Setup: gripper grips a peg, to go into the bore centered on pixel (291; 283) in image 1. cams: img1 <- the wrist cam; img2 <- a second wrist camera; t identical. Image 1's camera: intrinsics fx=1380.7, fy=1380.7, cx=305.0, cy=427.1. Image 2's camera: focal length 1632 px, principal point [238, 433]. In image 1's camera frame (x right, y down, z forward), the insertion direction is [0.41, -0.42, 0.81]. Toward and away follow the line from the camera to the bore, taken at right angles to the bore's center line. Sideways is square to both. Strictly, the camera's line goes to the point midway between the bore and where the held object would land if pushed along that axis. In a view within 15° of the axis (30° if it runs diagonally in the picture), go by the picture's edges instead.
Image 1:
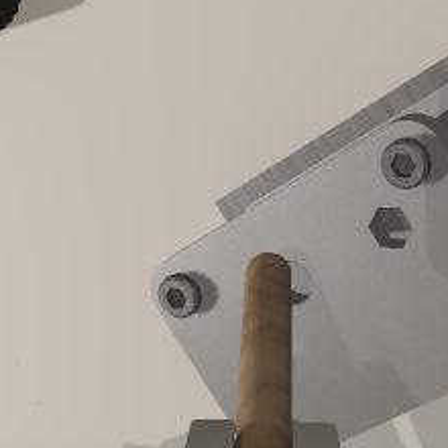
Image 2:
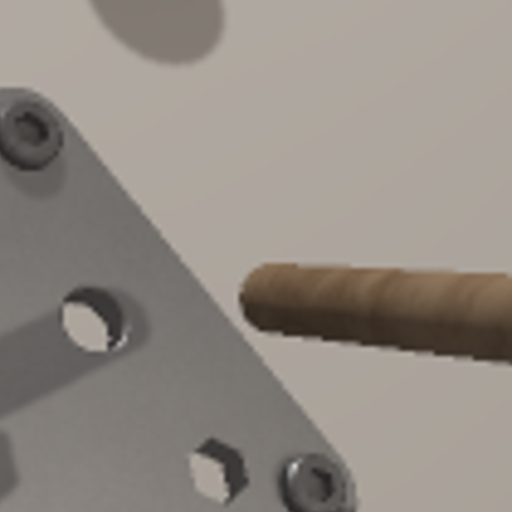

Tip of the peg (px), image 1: [268, 272]
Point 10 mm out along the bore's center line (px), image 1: [261, 307]
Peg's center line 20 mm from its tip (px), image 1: [266, 344]
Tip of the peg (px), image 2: [269, 298]
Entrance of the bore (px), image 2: [95, 319]
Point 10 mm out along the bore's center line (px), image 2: [141, 276]
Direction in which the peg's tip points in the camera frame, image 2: [-0.45, -0.11, 0.89]
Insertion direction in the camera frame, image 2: [-0.48, 0.31, 0.82]
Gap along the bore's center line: 17 mm
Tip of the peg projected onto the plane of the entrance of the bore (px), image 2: [181, 365]
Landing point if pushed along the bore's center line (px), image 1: [320, 232]
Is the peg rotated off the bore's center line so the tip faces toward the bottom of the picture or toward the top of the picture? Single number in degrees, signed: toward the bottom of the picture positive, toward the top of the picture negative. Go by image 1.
-19
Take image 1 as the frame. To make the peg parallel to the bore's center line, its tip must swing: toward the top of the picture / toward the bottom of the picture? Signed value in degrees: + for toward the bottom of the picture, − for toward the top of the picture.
19
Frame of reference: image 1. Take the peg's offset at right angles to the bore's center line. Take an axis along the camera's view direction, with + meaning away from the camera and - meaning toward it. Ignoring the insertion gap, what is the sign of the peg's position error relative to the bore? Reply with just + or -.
-
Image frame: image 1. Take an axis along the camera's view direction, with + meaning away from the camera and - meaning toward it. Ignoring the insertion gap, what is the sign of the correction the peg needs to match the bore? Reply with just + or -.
+
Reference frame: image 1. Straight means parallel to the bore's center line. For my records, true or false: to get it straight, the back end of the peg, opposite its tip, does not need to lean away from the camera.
False
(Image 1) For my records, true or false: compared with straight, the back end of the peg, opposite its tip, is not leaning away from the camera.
True
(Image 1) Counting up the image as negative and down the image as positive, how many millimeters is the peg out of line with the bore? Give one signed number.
-3 mm
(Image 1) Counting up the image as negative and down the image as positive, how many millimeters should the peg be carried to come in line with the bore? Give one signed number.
+3 mm
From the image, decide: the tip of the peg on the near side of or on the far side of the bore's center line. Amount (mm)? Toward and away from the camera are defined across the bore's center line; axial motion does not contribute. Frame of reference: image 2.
4 mm to the far side
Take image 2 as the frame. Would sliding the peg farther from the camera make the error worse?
Yes
